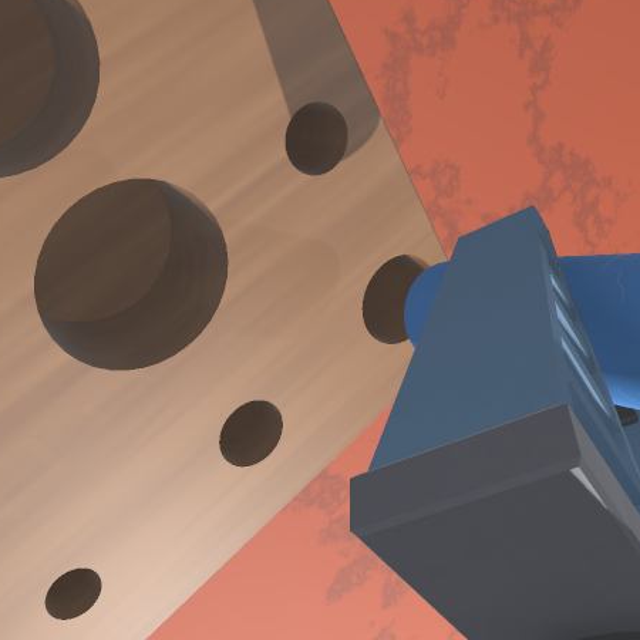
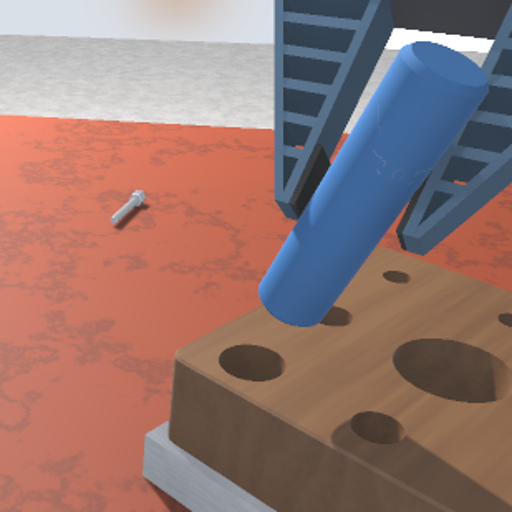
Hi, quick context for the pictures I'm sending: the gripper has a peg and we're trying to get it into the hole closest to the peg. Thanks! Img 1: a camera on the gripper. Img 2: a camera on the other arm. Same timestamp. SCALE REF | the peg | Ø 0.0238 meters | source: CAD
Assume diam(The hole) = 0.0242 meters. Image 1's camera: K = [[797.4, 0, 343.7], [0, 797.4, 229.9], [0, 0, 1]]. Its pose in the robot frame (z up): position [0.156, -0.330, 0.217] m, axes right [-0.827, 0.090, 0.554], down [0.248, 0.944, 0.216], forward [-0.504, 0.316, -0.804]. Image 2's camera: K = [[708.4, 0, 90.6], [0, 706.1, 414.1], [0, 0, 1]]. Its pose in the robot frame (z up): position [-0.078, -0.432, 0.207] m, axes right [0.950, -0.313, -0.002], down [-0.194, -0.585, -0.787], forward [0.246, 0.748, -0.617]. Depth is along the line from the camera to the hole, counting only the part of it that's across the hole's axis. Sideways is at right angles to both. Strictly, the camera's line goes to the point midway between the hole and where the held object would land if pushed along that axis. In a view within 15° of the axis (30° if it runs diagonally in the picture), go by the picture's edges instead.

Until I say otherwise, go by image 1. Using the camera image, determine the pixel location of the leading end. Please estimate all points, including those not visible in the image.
[448, 313]

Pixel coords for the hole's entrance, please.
[400, 299]

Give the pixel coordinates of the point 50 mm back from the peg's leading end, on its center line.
[591, 326]

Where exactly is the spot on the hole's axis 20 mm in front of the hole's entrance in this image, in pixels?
[451, 323]

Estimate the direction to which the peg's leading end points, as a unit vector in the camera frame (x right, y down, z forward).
[-0.36, 0.06, 0.93]

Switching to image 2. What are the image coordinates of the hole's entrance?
[252, 362]

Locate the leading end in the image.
[288, 304]

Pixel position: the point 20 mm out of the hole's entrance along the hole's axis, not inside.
[260, 314]

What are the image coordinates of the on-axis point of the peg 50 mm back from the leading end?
[371, 179]

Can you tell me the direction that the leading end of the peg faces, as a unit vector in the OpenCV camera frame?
[-0.25, 0.58, 0.77]

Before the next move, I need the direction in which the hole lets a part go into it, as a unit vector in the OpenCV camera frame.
[0.00, 0.79, 0.62]

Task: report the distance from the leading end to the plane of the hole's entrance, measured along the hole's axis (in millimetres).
26.4 mm

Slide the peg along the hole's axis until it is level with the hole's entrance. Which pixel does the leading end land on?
[276, 369]

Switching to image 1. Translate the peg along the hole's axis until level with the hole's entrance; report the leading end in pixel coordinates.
[379, 282]

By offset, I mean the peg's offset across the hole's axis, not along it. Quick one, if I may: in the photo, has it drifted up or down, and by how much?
Up, 1.8 mm

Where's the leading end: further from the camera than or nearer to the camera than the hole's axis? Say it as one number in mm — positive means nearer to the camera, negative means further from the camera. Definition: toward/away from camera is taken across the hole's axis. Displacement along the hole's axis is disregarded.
8.9

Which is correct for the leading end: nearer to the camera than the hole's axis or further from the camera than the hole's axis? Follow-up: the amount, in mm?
Nearer, 8.9 mm

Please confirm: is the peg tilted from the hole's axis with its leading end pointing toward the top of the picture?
No

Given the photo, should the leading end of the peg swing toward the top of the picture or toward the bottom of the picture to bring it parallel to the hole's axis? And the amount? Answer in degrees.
Up, 9°

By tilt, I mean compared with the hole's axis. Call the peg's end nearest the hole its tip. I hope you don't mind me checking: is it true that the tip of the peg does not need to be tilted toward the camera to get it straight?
No

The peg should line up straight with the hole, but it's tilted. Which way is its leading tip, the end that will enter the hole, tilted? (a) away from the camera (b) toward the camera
a
